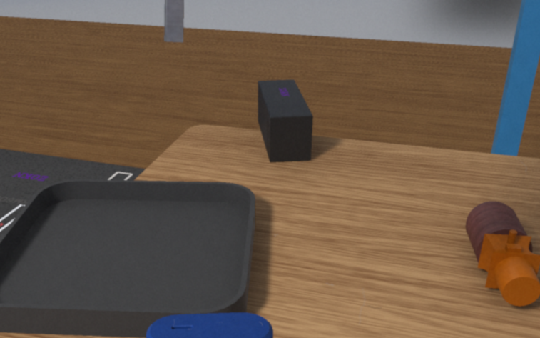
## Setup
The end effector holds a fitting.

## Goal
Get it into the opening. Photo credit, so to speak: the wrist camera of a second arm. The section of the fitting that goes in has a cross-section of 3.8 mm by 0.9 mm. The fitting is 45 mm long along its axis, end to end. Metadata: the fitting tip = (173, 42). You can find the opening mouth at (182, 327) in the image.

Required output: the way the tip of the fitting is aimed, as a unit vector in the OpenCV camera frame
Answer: [-0.04, 0.96, 0.27]
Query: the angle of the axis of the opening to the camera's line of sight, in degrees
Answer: 64 degrees
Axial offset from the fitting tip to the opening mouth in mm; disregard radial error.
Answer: 59 mm
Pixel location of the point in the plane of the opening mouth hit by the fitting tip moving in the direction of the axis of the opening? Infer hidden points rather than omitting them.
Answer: (183, 320)
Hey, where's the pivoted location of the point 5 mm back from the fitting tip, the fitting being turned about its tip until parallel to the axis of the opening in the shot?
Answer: (172, 14)
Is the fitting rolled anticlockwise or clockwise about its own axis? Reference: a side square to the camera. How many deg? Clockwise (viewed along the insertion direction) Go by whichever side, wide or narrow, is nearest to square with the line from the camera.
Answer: anticlockwise, 26 degrees
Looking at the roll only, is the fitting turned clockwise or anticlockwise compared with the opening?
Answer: anticlockwise
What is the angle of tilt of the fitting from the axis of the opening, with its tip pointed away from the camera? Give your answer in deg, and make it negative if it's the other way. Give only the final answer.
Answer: 1
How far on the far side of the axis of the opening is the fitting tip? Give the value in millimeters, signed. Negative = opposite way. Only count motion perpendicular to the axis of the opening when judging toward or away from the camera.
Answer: 3
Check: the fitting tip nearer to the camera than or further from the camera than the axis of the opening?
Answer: further
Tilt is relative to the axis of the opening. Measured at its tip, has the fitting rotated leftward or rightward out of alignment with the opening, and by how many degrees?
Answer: Leftward, 3°
